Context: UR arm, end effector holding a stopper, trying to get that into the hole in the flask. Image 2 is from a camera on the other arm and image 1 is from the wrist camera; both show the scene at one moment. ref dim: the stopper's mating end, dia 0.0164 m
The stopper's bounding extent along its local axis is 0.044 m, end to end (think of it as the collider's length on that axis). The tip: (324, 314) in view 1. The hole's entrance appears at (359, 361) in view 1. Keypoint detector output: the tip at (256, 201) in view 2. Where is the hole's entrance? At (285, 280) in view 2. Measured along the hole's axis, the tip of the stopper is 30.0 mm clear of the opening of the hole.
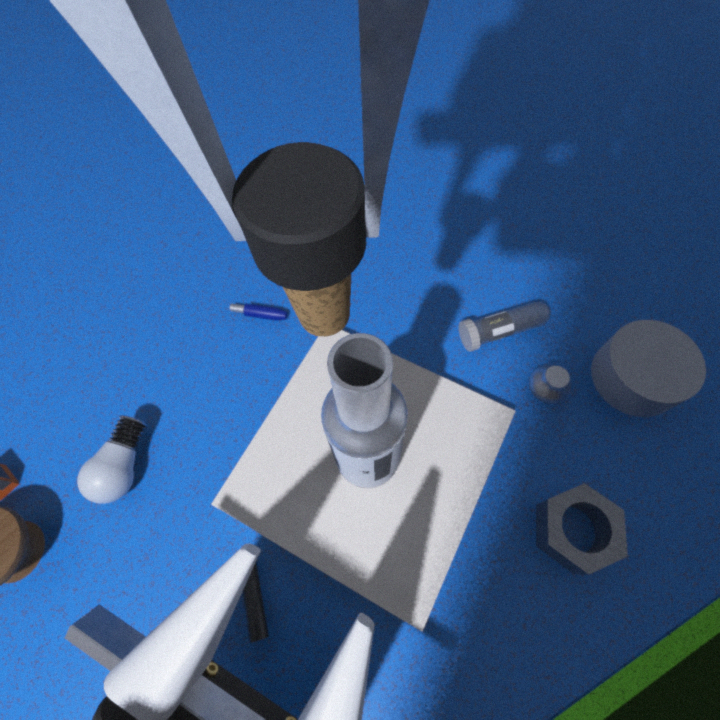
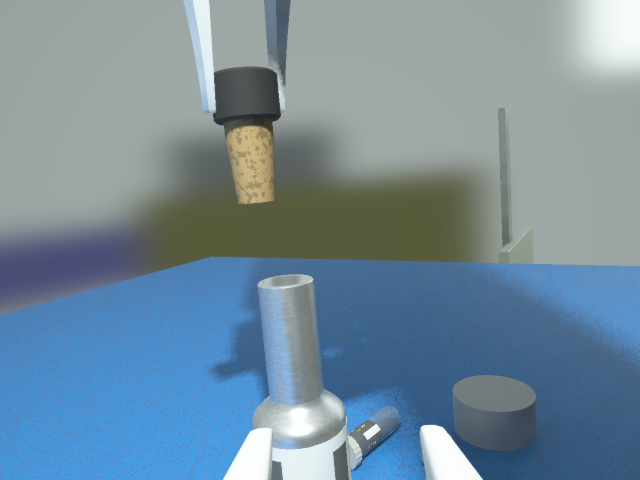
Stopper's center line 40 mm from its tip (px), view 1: (300, 201)
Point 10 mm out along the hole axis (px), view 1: (358, 347)
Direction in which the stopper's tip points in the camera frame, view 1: [0.04, 0.41, 0.91]
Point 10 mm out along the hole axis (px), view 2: (282, 254)
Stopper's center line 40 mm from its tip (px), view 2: (244, 84)
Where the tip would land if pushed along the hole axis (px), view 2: (265, 284)
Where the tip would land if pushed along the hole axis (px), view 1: (334, 361)

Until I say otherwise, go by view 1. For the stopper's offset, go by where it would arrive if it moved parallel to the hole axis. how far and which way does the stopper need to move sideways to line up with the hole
7.9 mm right

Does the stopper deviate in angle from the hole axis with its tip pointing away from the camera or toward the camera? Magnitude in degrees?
0°

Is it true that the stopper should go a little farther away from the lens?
No

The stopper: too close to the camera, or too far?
Too far
